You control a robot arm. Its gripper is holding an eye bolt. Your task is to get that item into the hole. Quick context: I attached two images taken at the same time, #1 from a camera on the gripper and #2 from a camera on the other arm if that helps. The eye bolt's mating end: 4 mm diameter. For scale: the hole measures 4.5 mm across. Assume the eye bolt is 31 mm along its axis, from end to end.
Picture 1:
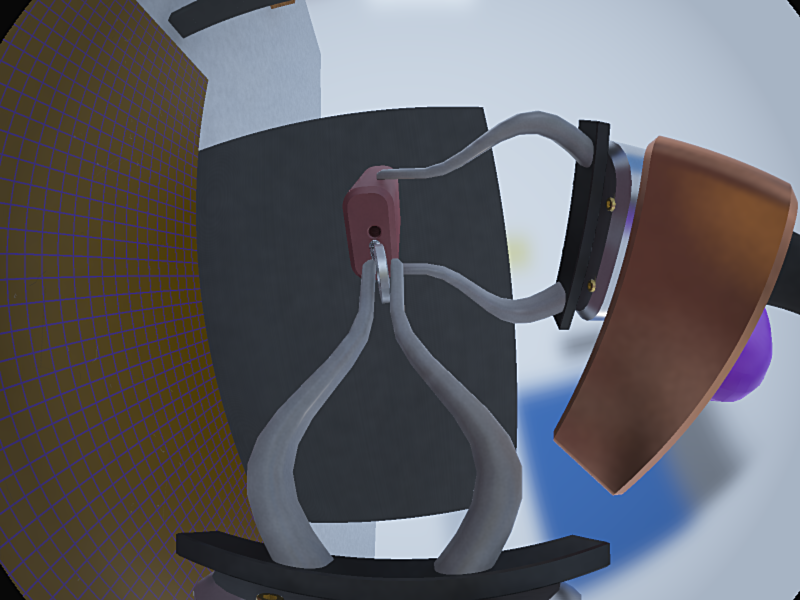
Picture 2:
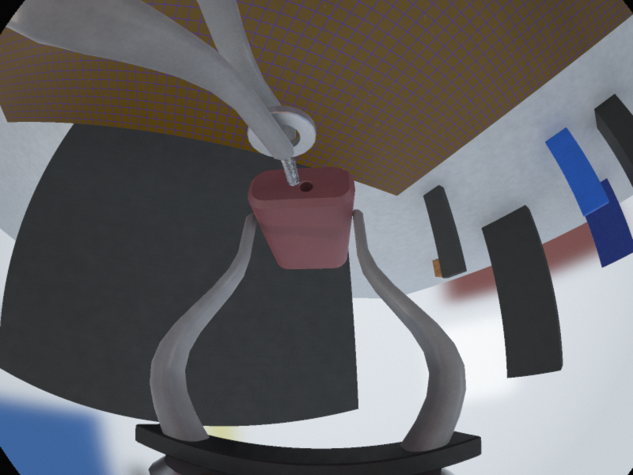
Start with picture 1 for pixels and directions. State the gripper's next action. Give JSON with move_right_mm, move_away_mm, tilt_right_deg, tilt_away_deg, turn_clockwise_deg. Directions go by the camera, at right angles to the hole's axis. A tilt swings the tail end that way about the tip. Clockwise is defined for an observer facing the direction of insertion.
{"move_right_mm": -1.1, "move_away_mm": -3.8, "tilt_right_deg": -10, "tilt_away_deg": 3, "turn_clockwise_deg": 0}
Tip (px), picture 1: (374, 244)
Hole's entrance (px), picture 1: (374, 232)
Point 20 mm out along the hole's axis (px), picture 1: (368, 255)
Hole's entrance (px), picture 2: (306, 185)
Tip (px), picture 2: (293, 181)
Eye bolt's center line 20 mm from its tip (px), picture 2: (283, 140)
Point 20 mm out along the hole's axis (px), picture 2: (299, 137)
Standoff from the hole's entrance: 2 mm
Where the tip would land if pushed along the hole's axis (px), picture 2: (294, 186)
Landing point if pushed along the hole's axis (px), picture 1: (375, 242)
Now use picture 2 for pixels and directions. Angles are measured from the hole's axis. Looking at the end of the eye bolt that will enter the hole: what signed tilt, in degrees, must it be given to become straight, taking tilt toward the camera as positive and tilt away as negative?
11°
